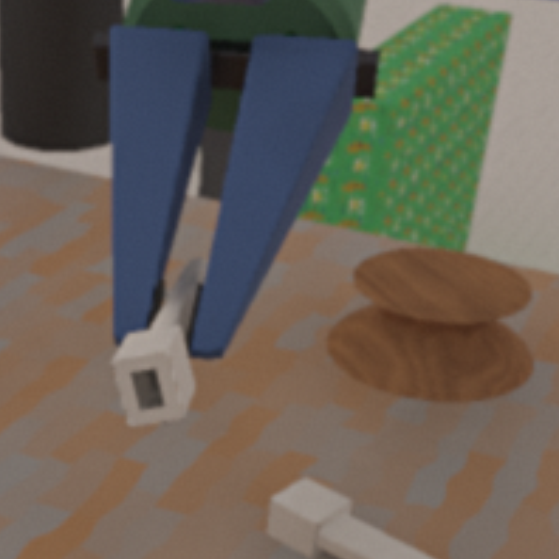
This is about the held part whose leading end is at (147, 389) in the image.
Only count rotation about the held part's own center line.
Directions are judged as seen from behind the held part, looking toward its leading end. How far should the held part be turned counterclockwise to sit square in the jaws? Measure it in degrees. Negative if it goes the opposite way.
17
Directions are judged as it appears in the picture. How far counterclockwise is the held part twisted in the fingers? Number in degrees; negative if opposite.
17
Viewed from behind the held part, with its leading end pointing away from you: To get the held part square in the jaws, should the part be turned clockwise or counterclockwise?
Counterclockwise
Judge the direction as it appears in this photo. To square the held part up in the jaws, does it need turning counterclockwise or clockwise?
Clockwise
